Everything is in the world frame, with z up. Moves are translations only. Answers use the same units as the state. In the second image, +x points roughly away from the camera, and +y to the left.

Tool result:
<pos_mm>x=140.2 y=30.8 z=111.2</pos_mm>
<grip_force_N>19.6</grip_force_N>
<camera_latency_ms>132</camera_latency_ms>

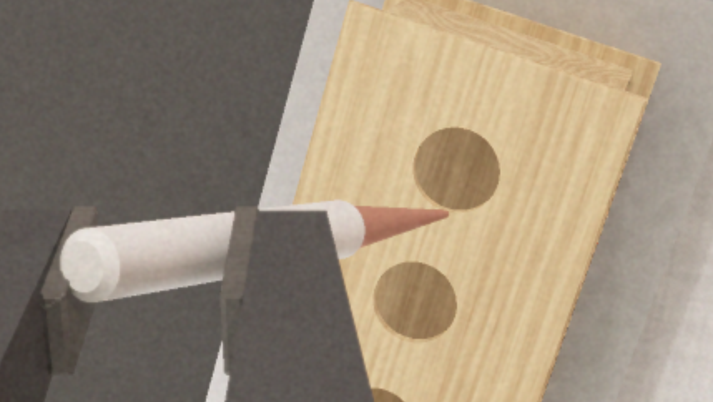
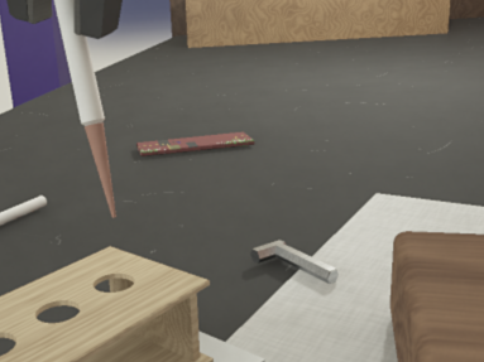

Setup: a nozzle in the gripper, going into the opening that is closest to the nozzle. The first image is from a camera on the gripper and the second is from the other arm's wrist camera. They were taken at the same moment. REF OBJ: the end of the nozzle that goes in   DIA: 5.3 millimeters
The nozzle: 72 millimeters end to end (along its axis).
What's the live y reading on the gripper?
30.8 mm
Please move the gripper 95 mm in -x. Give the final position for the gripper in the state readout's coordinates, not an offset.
x=45.2 y=30.8 z=111.2
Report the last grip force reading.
19.6 N
